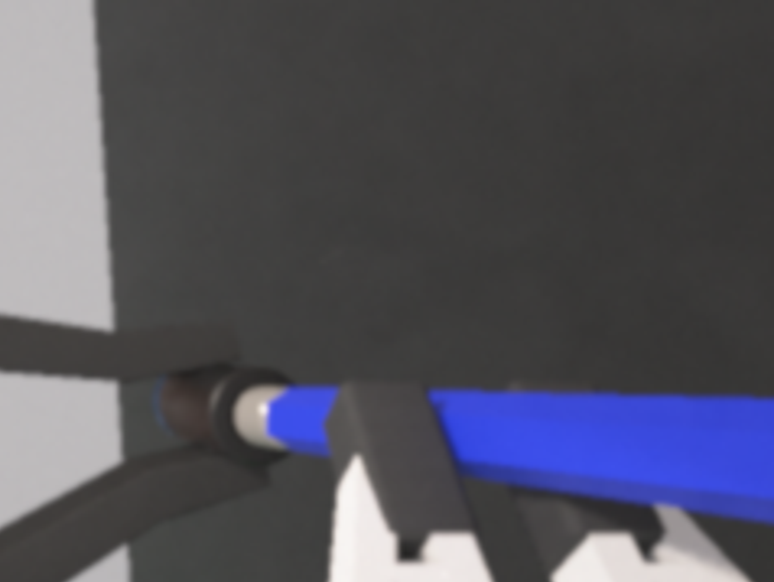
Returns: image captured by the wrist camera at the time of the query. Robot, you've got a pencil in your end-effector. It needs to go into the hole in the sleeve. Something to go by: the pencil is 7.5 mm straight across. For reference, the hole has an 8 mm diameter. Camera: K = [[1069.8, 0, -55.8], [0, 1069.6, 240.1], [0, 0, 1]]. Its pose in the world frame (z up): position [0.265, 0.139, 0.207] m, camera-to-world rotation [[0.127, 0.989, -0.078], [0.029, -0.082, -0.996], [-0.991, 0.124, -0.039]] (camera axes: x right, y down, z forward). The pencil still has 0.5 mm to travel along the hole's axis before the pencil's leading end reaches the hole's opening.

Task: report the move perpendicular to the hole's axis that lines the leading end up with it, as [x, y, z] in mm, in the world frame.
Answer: [0.0, 0.0, -0.1]

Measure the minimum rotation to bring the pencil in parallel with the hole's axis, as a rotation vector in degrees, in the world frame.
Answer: [7, 0, -1]

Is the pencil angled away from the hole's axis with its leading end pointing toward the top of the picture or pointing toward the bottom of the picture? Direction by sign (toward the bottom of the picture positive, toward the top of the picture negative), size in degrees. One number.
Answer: 3

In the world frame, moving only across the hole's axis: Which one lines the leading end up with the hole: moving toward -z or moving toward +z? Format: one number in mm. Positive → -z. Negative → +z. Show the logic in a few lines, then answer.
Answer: Move toward the bottom of the picture ≈ 0.0 mm, along [0.94, 0.01, 0.34]
Move away from the viewer ≈ 0.1 mm, along [0.34, 0.02, -0.94]
z: 0.0 × 0.34 + 0.1 × -0.94 = -0.1 mm
Answer: 0.1

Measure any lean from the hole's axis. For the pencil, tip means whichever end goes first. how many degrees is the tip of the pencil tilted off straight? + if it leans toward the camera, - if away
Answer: +6°

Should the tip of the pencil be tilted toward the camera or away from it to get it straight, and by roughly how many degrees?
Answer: Away from the camera, 6°

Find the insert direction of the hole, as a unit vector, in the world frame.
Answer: [0.02, -1.00, -0.02]
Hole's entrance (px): [259, 416]
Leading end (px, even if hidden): [259, 416]
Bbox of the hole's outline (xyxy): [229, 385, 289, 446]
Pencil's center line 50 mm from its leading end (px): [507, 437]
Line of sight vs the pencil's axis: 24°
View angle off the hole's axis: 17°
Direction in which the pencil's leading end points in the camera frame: [-0.13, 0.12, 0.98]
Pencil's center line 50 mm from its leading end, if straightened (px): [439, 456]
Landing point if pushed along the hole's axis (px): [258, 415]
